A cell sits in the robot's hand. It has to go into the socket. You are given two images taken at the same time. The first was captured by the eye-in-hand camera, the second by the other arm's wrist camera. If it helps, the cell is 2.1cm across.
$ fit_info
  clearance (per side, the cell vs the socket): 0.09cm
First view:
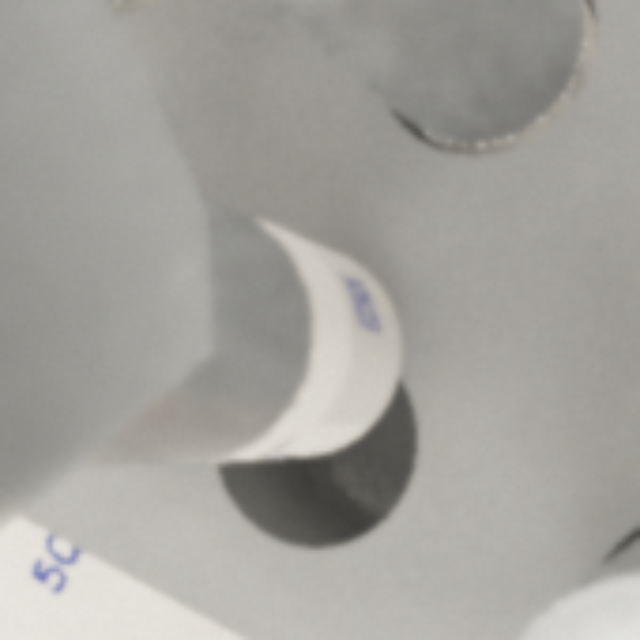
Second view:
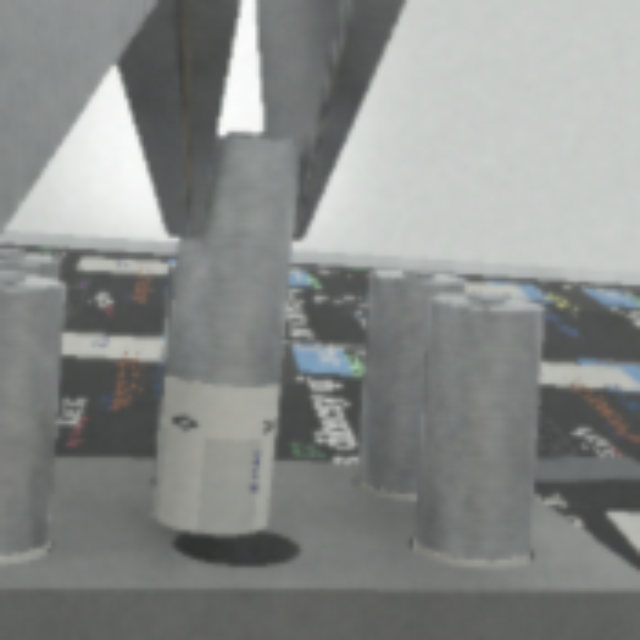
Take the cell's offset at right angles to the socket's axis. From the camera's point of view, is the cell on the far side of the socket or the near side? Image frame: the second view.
The far side
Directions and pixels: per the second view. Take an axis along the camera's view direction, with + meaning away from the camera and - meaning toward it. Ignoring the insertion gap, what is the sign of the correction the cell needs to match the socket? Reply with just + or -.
-
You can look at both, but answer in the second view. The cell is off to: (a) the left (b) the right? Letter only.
a
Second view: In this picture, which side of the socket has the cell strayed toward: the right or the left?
It has strayed toward the left.
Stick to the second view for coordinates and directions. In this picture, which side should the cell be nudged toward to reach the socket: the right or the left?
It should be nudged toward the right.
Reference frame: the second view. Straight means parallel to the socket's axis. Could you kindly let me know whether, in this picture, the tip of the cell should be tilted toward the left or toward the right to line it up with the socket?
The tip should be tilted toward the right.
